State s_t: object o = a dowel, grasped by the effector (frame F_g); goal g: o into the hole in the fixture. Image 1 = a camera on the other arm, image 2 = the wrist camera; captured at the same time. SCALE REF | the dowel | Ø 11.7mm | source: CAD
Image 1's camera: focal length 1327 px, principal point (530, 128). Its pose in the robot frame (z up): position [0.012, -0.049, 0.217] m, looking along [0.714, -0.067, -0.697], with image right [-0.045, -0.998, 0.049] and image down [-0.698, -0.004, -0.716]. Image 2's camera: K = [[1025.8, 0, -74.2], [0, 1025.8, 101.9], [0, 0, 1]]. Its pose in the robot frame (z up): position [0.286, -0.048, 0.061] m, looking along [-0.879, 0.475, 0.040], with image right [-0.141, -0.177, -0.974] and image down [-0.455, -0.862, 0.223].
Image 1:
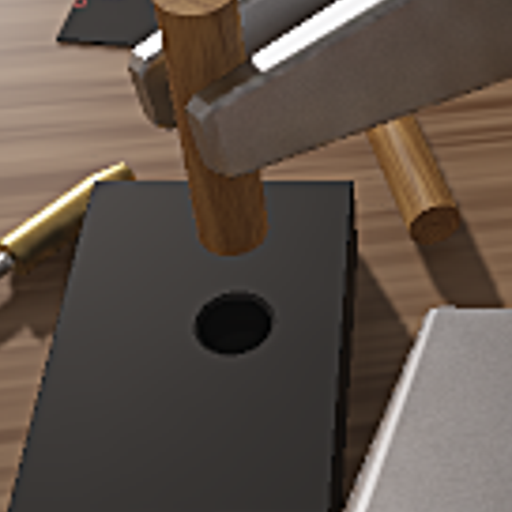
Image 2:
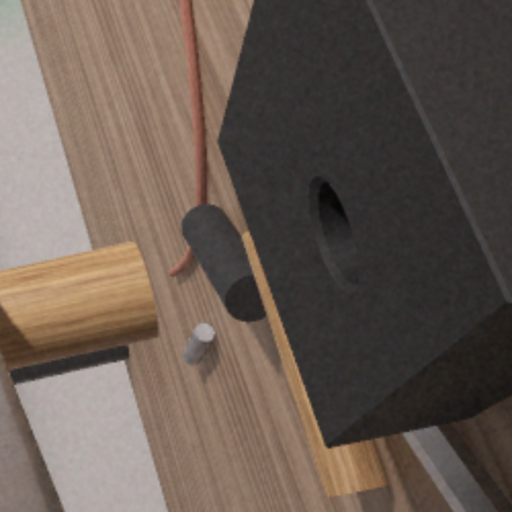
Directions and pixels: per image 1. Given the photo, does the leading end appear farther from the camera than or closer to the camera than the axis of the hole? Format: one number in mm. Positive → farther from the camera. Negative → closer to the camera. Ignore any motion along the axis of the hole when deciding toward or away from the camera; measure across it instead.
0.9
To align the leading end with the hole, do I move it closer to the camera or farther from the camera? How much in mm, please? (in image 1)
closer, 0.9 mm
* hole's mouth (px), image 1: (235, 323)
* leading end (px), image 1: (233, 229)
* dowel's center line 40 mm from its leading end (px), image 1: (204, 51)
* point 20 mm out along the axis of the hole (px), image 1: (222, 251)
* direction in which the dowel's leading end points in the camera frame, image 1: [-0.05, 0.72, 0.70]
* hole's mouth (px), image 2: (332, 234)
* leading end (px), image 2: (144, 289)
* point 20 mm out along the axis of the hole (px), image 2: (171, 269)
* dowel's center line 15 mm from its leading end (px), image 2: (23, 315)
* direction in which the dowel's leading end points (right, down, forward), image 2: [0.97, -0.22, -0.04]
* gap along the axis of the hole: 23.9 mm
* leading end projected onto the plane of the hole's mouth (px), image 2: (341, 246)
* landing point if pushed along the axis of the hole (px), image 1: (247, 316)
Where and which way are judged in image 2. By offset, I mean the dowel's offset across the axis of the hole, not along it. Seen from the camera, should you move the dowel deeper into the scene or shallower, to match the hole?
Deeper
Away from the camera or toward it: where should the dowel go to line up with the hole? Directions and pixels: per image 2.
Away from it
